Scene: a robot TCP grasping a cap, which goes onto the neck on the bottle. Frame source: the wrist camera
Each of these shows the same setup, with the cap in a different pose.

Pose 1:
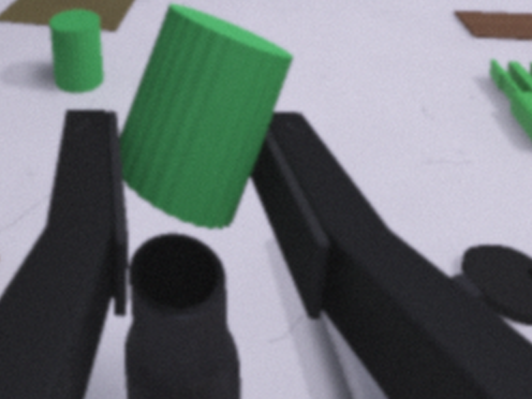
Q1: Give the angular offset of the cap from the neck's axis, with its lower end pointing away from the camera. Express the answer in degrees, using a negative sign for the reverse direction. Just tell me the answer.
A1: -16.4
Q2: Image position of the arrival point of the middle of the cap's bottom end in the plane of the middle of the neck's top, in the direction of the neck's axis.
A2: [174, 255]
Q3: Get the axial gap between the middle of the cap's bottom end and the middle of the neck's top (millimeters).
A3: 15.9 mm

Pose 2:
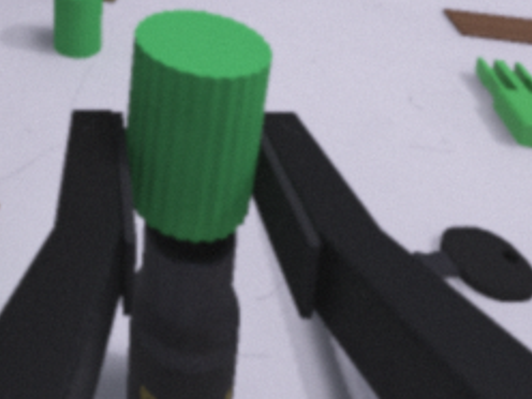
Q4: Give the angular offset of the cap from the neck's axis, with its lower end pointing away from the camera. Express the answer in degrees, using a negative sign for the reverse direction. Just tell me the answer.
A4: -1.2
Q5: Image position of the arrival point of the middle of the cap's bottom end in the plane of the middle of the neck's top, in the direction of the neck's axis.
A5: [181, 227]
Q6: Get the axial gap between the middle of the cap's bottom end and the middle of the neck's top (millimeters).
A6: 9.5 mm
